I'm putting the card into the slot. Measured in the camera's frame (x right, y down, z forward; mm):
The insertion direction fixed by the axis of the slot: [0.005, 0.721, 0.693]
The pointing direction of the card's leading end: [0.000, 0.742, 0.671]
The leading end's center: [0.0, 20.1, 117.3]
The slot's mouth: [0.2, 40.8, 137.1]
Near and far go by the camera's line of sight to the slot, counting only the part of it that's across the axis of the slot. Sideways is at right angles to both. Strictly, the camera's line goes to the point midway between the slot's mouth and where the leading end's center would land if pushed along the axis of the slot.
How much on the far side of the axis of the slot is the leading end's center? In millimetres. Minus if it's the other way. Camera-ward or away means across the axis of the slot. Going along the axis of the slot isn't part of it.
0.0
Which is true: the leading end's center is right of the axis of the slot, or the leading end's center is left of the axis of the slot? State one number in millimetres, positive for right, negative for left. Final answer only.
0.0
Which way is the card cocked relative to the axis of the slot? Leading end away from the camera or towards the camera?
towards
